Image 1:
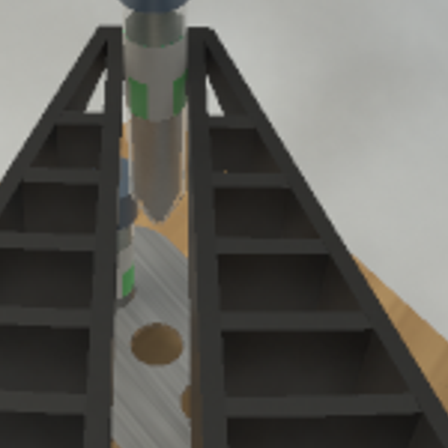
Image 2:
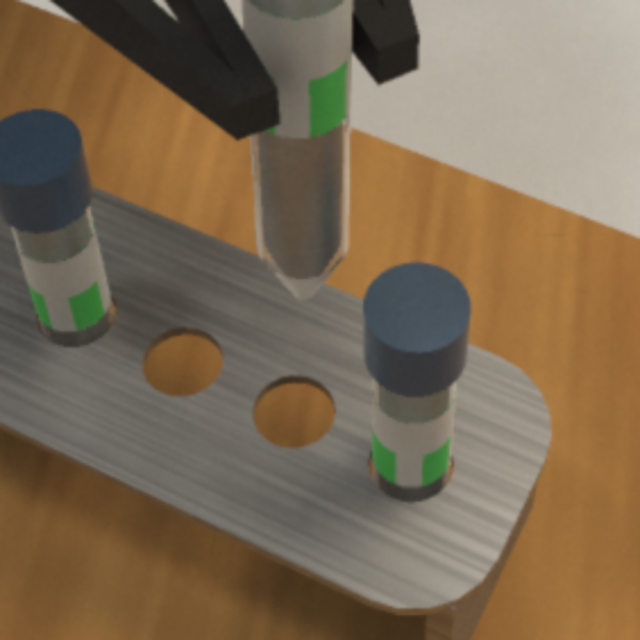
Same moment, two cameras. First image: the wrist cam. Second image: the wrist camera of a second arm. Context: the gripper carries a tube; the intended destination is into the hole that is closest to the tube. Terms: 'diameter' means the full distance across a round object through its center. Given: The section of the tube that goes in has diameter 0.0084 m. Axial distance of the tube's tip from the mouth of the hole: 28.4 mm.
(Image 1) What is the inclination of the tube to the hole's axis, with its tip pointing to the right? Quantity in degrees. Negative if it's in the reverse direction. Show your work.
Tip at x=158, y=220
30 mm back along its center line: x=155, y=80
If it were straight, that would be at x=162, y=79
The difference has a component of 6.4 px to the left
At about 7.29 px/mm, that's 6.4 / 7.29 = 0.9 mm
Its top leans asin(0.9 / 30) = 2° that way, so its tip points to the right
So: 2
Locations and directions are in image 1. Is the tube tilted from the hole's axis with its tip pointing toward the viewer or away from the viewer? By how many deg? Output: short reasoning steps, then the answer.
If it were straight, the tube would be seen about 40° from end-on
It's seen about 40° from end-on
Its top leans 40 - 40 = 0°
So: 0°
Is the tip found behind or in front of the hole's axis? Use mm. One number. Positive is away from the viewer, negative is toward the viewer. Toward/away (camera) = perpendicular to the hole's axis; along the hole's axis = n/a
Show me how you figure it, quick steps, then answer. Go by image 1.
Image 1: tip at x=158, y=220, hole at x=156, y=344
Image 2: tip at x=303, y=290, hole at x=294, y=411
Let g be the gap along the axis, d the offset away from image 1's camera, and s the offset to the right in image 1
s ≈ -0.4 mm
In image 1 it looks 19.3 mm out along the axis: 0.56 g + 0.83 d = 19.3
In image 2 it looks 11.2 mm out along the axis: 0.5 g - 0.81 d - 0.3 s = 11.2
Solving: g = 28.6 mm, d = 4.0 mm
So: 4.0
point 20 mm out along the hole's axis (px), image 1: x=159, y=274
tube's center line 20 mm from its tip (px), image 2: x=300, y=152
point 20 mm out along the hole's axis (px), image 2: x=286, y=309
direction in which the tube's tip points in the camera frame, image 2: [-0.03, 0.67, 0.75]
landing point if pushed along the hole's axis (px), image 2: x=313, y=439
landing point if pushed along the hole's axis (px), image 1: x=155, y=325
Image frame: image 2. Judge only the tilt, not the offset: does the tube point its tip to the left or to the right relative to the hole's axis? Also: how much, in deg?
1° left
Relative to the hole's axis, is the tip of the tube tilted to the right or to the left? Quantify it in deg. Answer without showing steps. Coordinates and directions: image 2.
1° left
